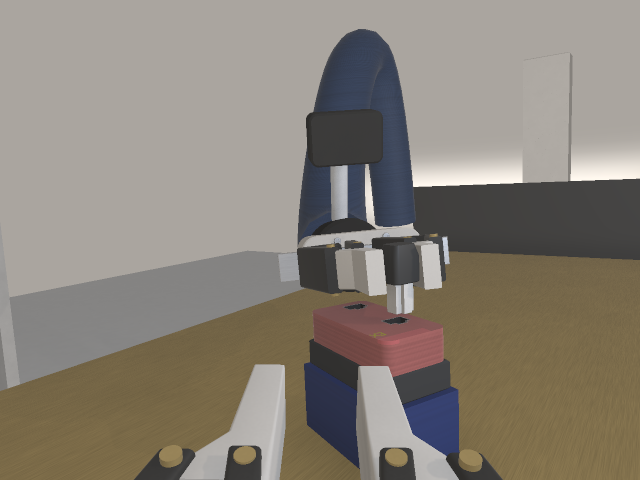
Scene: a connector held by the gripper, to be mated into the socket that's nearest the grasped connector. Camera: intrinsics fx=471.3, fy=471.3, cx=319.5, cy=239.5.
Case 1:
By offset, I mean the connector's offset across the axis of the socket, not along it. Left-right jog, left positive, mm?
2.6 mm
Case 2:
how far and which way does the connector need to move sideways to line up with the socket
2.6 mm left
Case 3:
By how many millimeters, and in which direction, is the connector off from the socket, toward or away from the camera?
2.7 mm toward the camera
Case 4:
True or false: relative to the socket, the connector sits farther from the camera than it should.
False
